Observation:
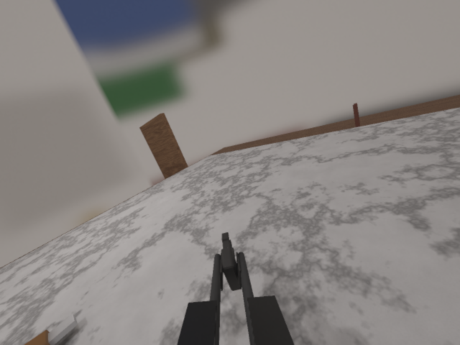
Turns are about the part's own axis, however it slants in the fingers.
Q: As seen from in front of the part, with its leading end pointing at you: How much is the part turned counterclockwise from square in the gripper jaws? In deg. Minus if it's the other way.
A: -11.3
